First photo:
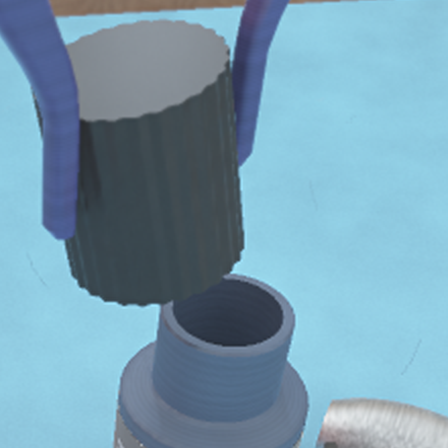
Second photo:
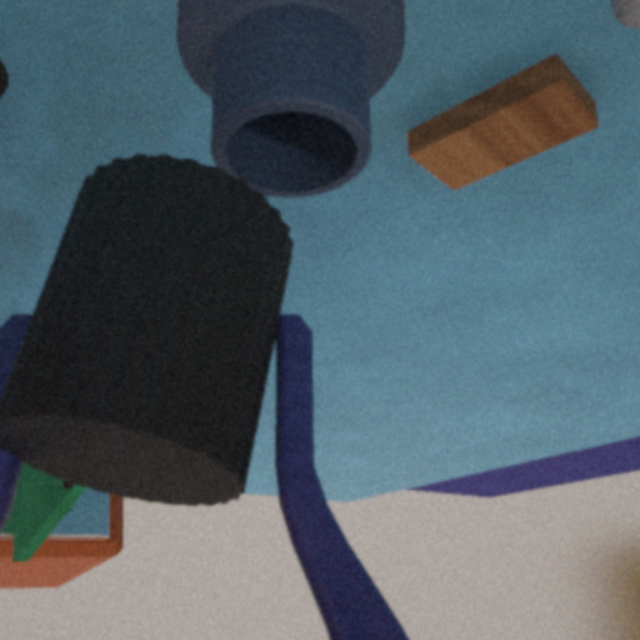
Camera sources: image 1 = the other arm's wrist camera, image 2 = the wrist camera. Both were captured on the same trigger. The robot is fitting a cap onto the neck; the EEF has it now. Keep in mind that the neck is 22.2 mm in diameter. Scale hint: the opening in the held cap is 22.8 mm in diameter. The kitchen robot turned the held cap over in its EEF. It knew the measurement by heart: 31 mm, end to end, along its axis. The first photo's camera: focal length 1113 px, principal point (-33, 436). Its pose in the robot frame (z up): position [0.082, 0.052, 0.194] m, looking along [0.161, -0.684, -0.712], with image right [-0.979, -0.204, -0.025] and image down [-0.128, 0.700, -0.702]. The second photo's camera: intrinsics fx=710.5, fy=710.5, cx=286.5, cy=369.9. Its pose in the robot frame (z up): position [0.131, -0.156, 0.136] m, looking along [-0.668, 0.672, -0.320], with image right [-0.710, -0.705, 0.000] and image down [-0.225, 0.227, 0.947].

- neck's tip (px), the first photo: (227, 311)
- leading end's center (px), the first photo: (155, 250)
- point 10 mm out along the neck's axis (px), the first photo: (236, 262)
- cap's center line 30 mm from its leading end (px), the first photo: (129, 73)
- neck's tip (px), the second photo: (291, 155)
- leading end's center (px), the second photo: (186, 231)
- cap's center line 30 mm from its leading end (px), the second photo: (122, 458)
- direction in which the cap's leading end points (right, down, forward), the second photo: [0.17, -0.89, 0.43]
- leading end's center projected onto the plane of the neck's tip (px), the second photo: (191, 132)
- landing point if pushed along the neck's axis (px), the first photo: (146, 324)

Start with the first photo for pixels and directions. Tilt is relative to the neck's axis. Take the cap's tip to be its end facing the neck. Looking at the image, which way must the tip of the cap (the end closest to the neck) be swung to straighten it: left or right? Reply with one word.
left

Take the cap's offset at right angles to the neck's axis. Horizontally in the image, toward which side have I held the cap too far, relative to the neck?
The left.

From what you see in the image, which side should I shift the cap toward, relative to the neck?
The right

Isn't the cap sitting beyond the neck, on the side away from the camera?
No

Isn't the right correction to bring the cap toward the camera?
No

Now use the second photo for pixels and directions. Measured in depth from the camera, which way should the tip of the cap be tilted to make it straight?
Toward the camera

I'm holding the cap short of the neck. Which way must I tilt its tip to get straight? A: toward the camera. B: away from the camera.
A
